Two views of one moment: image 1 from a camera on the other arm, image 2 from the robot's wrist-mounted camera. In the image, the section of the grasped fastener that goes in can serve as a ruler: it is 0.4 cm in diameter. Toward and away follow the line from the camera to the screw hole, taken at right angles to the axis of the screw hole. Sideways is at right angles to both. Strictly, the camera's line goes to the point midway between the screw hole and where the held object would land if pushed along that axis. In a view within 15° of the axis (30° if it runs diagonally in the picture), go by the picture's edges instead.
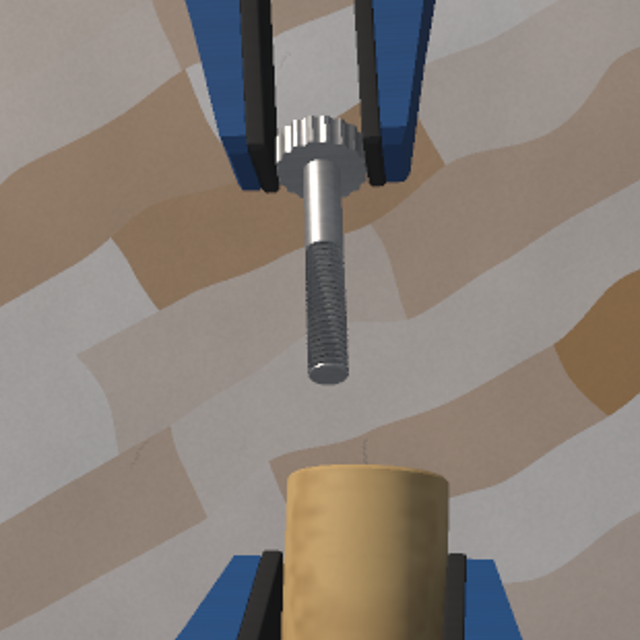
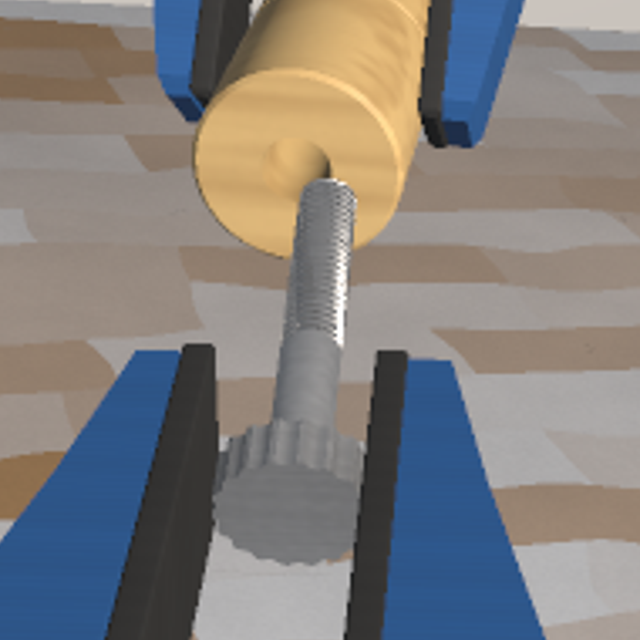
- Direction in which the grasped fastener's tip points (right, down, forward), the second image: [0.02, -0.69, 0.72]

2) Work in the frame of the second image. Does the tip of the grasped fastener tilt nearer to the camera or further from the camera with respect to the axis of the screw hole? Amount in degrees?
13 degrees nearer

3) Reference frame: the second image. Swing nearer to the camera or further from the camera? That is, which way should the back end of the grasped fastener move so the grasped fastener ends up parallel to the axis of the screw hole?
Nearer
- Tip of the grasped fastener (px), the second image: (328, 198)

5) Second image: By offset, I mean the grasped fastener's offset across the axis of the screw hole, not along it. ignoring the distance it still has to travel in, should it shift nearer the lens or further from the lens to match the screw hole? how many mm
further from the lens, 3.9 mm
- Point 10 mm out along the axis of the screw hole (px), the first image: (371, 377)
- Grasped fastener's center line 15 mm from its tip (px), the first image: (324, 245)
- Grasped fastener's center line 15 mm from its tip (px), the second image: (310, 359)
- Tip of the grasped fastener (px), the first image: (328, 375)
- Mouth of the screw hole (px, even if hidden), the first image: (368, 478)
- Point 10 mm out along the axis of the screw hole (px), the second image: (269, 233)
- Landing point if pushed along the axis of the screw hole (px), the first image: (325, 472)
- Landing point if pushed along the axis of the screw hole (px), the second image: (350, 139)
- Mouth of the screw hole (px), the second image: (296, 169)

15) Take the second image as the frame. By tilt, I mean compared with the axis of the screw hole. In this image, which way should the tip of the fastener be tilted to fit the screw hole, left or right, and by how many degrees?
Right, 10 degrees

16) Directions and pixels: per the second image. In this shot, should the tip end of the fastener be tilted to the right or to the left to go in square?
It should be tilted to the right.

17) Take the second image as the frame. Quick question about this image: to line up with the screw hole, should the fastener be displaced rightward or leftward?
It should be displaced leftward.

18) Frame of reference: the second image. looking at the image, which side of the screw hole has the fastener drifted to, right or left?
right

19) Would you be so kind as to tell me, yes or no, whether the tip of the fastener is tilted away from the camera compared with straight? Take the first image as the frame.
No

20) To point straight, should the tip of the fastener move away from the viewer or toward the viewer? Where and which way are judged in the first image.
away

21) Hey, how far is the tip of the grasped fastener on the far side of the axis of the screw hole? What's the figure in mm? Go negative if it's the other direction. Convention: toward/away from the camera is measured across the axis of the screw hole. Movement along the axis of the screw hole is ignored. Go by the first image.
-2.4

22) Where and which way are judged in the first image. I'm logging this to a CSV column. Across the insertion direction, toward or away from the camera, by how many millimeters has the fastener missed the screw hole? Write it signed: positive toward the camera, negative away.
2.4

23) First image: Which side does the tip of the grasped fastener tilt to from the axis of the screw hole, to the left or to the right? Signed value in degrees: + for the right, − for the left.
+4
